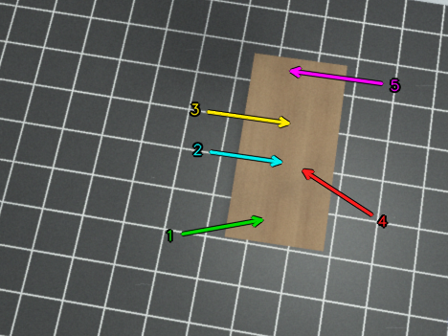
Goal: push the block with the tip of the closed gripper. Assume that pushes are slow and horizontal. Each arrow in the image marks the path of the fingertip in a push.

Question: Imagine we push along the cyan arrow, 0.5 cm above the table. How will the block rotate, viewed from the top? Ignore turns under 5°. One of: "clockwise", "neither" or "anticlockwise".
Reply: neither
